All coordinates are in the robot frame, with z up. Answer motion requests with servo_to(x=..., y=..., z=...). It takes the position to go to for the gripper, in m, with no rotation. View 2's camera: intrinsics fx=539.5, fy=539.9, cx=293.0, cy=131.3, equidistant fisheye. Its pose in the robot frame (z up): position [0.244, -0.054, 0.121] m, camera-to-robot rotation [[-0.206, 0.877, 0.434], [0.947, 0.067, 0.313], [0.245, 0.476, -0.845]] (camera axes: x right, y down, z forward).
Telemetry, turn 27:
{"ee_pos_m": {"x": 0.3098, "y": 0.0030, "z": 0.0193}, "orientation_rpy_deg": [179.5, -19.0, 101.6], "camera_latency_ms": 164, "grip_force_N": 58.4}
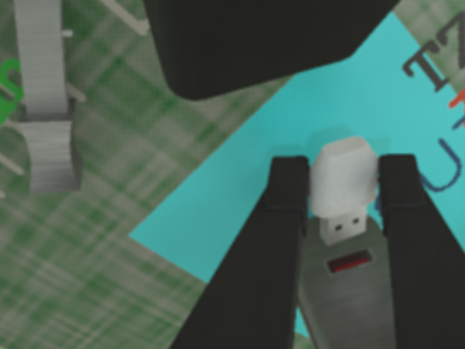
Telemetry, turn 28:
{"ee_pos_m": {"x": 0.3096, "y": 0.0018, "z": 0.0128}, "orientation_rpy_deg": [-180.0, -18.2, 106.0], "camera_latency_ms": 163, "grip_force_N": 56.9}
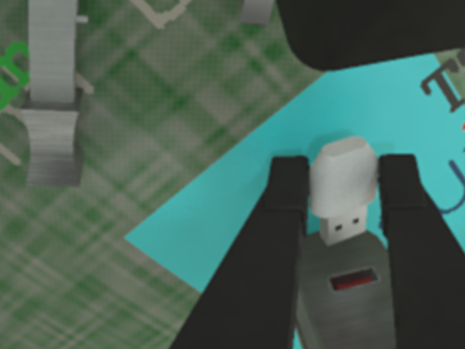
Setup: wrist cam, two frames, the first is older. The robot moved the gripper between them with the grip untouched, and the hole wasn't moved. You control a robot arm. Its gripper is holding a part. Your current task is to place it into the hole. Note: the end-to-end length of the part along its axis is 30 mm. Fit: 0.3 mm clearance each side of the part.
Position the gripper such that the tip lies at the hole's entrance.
servo_to(x=0.3169, y=0.0033, z=0.0236)
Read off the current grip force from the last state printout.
56.9 N
